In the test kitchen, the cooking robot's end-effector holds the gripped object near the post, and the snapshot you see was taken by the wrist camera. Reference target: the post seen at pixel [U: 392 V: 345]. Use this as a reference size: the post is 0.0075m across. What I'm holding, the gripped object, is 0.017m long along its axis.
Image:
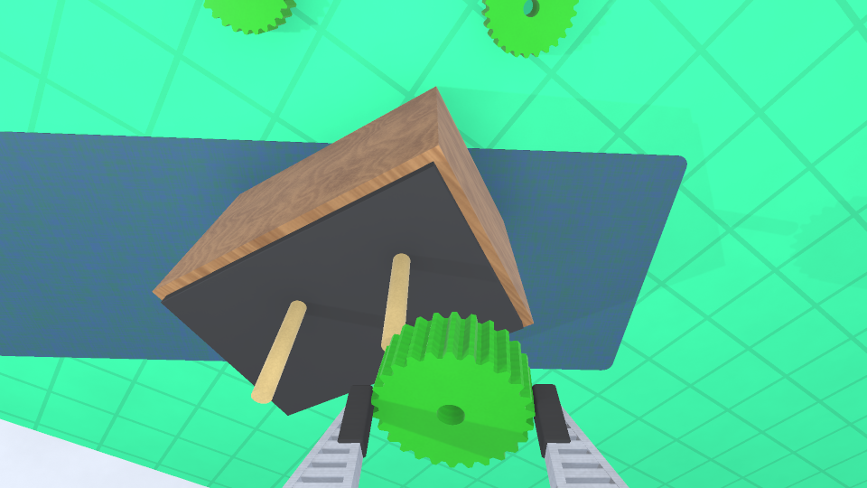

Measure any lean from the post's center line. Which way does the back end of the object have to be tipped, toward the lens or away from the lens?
Away from the lens
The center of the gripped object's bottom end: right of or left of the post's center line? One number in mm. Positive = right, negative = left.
+20.8
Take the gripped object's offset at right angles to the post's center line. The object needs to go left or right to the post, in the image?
Left
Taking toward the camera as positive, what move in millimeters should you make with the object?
4.0 mm
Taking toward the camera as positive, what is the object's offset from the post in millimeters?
-4.0 mm
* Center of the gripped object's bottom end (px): (455, 371)
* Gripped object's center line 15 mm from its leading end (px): (451, 408)
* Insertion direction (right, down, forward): [0.00, -0.53, 0.85]
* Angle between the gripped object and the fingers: 7°
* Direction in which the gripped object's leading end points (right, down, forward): [0.12, -0.47, 0.88]
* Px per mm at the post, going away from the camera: 2.2
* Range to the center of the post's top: 14.4 cm
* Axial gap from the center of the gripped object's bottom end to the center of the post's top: 6.8 mm
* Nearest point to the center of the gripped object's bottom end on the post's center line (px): (390, 361)
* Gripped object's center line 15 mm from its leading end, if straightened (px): (457, 411)
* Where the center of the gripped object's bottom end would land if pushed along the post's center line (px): (454, 355)
